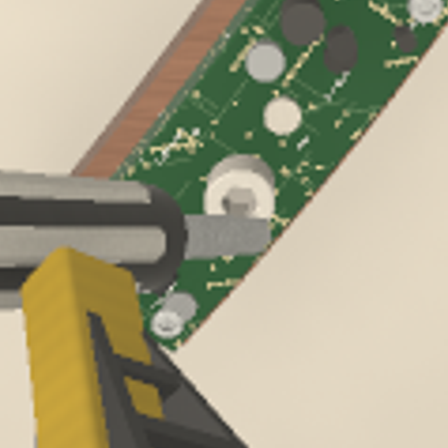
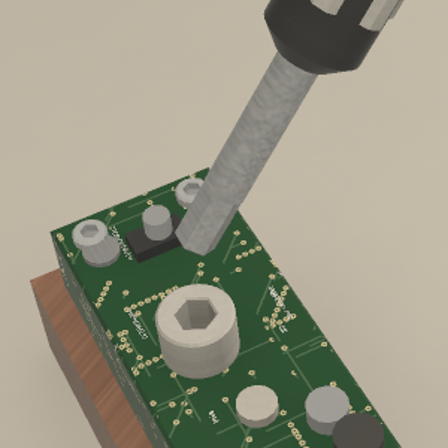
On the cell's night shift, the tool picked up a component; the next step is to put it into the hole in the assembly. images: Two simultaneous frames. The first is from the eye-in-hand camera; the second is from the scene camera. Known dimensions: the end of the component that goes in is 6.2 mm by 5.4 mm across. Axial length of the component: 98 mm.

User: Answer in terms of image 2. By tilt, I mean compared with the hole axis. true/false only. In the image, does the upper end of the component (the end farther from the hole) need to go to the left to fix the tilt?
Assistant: true
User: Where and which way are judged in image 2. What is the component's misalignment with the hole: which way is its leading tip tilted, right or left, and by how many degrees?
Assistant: Left, 32 degrees
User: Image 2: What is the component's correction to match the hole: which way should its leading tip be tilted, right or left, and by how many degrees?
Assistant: Right, 32 degrees
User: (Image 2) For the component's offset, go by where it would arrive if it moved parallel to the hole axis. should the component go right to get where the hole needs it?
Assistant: no
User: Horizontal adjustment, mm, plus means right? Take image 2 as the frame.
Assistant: -2 mm
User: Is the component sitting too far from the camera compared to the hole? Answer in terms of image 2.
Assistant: No
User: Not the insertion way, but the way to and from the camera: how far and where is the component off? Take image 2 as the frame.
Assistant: 4 mm too close to the camera
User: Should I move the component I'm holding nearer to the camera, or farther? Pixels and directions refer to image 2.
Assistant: I should move it farther.
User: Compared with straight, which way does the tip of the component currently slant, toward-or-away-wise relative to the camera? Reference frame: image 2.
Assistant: Toward the camera
